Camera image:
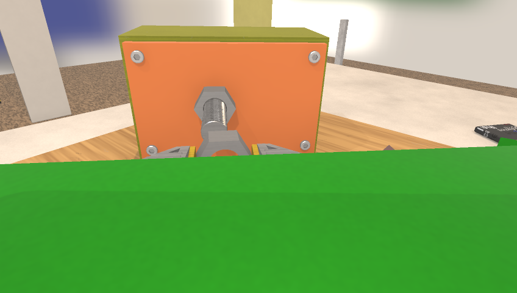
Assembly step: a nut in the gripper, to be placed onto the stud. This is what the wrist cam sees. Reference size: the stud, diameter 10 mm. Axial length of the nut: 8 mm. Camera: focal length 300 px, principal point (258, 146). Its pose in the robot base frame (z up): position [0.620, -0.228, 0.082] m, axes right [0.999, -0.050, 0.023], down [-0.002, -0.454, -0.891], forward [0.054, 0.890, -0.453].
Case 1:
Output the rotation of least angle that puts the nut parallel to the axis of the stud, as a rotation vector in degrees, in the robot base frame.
[1, 0, -3]
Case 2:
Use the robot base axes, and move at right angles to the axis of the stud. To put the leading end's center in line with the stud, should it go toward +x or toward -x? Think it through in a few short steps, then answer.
Move to the right ≈ -3.2 mm, along [1.00, 0.07, -0.04]
Move away from the viewer ≈ -2.2 mm, along [-0.04, 0.00, -1.00]
x: -3.2 × 1.0 + -2.2 × -0.04 = -3.1 mm
Answer: -x
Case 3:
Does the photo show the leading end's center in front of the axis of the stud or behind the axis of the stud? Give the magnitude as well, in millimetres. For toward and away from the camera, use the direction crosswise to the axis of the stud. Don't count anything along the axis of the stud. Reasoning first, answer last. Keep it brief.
Leading end at (223, 152), stud at (214, 133)
Gap along the axis ≈ 10.5 mm
Pushed straight on, it lands at (222, 138)
Its miss has a component of 5.3 px away from the viewer
Scale that way ≈ 2.46 px/mm
Offset = 5.3 / 2.46 = 2.2 mm
Answer: 2.2 mm behind
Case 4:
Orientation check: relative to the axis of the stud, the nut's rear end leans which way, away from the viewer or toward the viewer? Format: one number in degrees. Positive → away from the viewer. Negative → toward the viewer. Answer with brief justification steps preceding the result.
Leading end at (223, 152)
10 mm back along its center line: (225, 166)
If it were straight, that would be at (223, 167)
The difference has a component of 0.5 px toward the viewer
At about 2.77 px/mm, that's 0.5 / 2.77 = 0.2 mm
Its rear end leans asin(0.2 / 10) = 1° that way, so its leading end points away from the viewer
Answer: -1
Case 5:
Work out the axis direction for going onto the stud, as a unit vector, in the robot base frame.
[-0.07, 1.00, 0.00]
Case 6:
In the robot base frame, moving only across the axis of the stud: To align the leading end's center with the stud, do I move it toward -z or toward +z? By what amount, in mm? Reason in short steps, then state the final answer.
Move to the right ≈ -3.2 mm, along [1.00, 0.07, -0.04]
Move away from the viewer ≈ -2.2 mm, along [-0.04, 0.00, -1.00]
z: -3.2 × -0.04 + -2.2 × -1.0 = 2.3 mm
Answer: 2.3 mm +z
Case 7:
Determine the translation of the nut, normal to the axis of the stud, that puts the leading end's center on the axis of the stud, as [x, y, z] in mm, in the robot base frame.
[-3.1, -0.2, 2.3]
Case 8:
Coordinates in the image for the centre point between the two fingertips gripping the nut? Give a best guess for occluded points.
(224, 157)
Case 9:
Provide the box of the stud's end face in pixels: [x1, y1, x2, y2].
[201, 121, 227, 145]
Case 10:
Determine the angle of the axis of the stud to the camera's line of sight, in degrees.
24
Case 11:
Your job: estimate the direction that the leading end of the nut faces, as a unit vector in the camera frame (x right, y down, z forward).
[-0.17, -0.44, 0.88]
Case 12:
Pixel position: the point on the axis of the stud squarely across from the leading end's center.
(213, 146)
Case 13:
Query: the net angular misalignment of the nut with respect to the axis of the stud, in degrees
3
